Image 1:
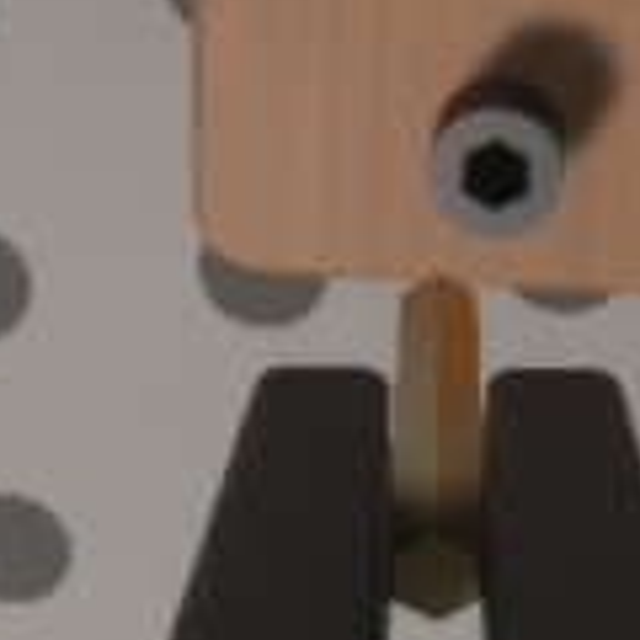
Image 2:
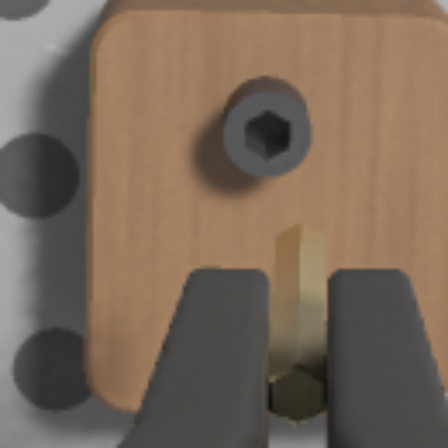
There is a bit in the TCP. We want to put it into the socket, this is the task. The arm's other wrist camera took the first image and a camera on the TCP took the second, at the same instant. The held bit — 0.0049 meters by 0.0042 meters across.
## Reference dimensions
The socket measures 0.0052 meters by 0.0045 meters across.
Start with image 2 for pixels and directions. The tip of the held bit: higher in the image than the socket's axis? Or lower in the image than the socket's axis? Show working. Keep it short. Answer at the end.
Leading end at (301, 247), socket at (267, 135)
Gap along the axis ≈ 28.9 mm
Pushed straight in, it lands at (288, 160)
Its miss has a component of 26.1 px toward the bottom of the picture
Scale that way ≈ 9.81 px/mm
Offset = 26.1 / 9.81 = 2.7 mm
Answer: Lower
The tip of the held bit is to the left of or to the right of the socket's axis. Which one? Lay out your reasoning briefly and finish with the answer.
Leading end at (301, 247), socket at (267, 135)
Gap along the axis ≈ 28.9 mm
Pushed straight in, it lands at (288, 160)
Its miss has a component of 20.2 px right
Scale that way ≈ 10.11 px/mm
Offset = 20.2 / 10.11 = 2.0 mm
Answer: Right
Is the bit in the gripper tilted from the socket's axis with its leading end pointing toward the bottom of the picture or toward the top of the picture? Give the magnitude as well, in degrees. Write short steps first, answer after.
Leading end at (301, 247)
30 mm back along its center line: (297, 383)
If it were straight, that would be at (319, 369)
The difference has a component of 13.3 px toward the bottom of the picture
At about 12.98 px/mm, that's 13.3 / 12.98 = 1.0 mm
Its back end leans asin(1.0 / 30) = 2° that way, so its leading end points toward the top of the picture
Answer: Up, 2°
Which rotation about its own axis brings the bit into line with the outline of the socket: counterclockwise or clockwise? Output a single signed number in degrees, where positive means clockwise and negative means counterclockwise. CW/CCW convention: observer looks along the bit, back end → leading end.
2
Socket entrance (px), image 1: (495, 175)
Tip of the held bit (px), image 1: (438, 313)
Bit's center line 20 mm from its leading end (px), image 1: (437, 462)
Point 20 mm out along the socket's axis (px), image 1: (481, 296)
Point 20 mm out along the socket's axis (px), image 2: (274, 190)
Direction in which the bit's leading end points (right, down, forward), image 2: [0.01, -0.22, 0.97]
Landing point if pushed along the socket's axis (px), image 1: (464, 135)
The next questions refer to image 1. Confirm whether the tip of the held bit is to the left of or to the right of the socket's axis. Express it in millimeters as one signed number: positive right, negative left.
-2.3
